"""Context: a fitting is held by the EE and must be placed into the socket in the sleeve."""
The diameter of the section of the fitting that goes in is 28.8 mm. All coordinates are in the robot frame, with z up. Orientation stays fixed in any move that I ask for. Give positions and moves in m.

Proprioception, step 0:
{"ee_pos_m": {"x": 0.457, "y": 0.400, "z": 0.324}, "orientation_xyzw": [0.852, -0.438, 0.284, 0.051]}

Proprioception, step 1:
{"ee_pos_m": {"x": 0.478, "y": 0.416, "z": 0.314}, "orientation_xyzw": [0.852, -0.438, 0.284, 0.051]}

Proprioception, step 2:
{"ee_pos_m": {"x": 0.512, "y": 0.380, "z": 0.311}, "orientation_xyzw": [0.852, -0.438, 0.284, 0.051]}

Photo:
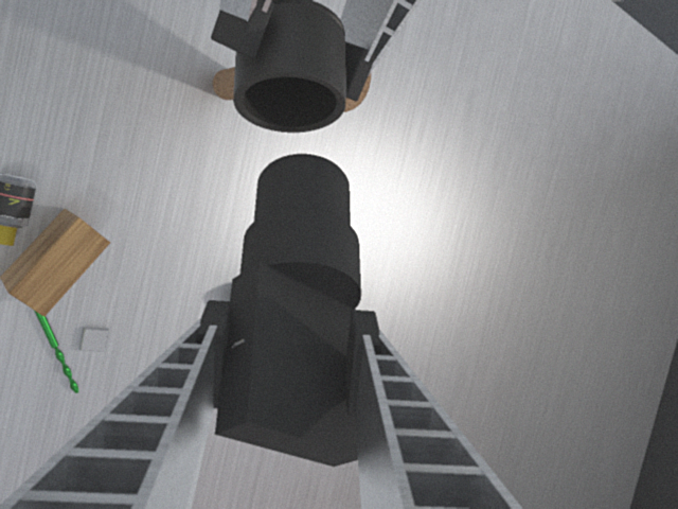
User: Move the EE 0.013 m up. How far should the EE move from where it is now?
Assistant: {"x": 0.000, "y": 0.000, "z": 0.013}

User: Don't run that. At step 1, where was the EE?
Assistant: {"x": 0.478, "y": 0.416, "z": 0.314}
